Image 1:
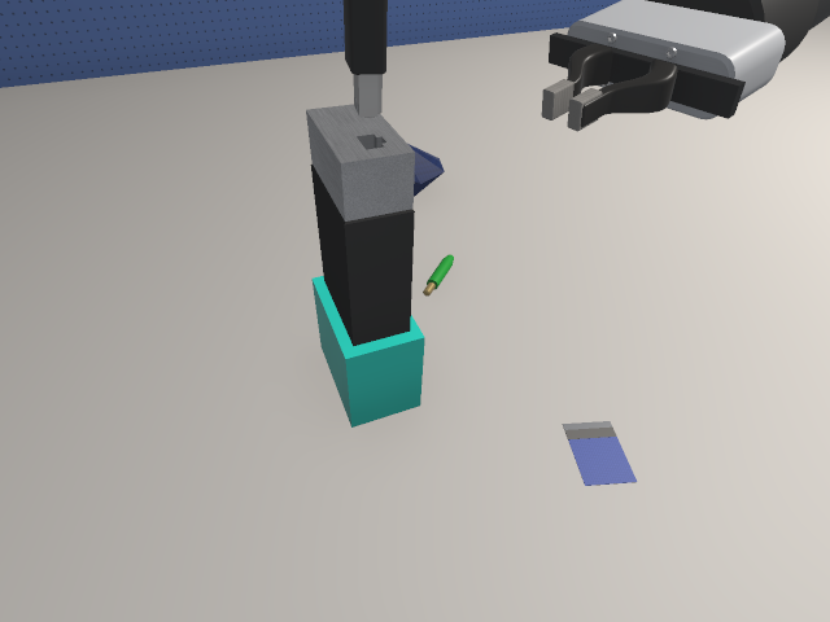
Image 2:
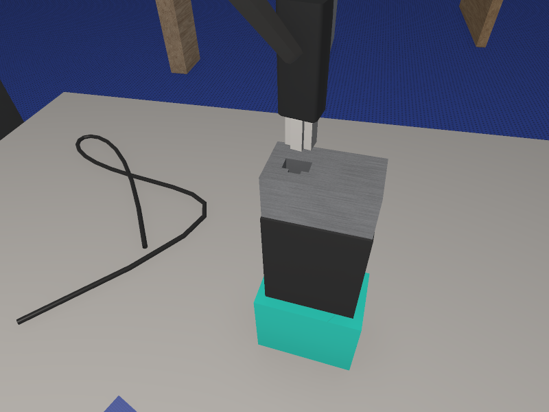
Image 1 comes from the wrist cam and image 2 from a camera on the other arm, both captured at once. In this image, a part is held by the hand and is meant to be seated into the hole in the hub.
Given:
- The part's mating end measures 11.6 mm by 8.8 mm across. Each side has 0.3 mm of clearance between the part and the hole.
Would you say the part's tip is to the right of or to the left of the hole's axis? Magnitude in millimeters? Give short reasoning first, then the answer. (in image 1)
Tip at (365, 111), hole at (370, 141)
Gap along the axis ≈ 11.1 mm
Pushed straight in, it lands at (366, 140)
Its miss has a component of 3.3 px to the left
Scale that way ≈ 2.65 px/mm
Offset = 3.3 / 2.65 = 1.2 mm
=> Left, 1.2 mm
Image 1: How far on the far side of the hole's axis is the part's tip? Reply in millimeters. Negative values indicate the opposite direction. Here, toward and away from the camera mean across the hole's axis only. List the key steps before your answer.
Image 1: tip at (365, 111), hole at (370, 141)
Image 2: tip at (300, 143), hole at (297, 165)
Let g be the gap along the axis, d the offset away from image 1's camera, and s the offset to the right in image 1
s ≈ -1.3 mm
In image 1 it looks 10.5 mm out along the axis: 0.91 g + 0.4 d = 10.5
In image 2 it looks 1.3 mm across the axis (right is positive): 0.86 d - 0.52 s = 1.3
Solving: g = 11.2 mm, d = 0.7 mm
=> 0.7
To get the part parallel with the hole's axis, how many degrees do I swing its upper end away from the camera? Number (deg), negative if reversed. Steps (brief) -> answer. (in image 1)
If it were straight, the part would be seen about 69° from end-on
It's seen about 69° from end-on
Its upper end leans 69 - 69 = 0°
=> 0
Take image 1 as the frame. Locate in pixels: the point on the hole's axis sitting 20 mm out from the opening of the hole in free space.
(368, 86)
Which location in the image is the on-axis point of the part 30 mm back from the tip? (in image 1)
(364, 18)
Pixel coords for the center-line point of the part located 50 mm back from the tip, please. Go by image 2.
(304, 17)
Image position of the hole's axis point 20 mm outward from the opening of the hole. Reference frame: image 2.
(298, 126)
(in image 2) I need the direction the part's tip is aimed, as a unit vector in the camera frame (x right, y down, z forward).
[0.03, 0.70, 0.72]
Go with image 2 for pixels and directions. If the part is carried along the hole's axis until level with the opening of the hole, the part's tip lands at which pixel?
(300, 164)
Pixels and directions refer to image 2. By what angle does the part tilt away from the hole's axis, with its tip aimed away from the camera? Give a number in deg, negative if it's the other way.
1
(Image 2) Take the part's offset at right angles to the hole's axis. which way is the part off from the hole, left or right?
right
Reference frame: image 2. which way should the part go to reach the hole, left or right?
left
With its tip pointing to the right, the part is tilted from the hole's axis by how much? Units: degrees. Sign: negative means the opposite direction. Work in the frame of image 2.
0
